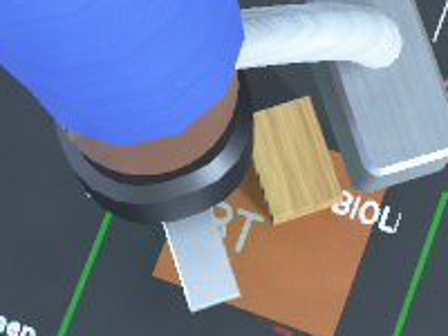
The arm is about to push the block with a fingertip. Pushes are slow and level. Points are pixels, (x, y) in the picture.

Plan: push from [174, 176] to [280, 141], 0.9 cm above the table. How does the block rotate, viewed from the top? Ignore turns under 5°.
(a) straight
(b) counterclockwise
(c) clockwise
c
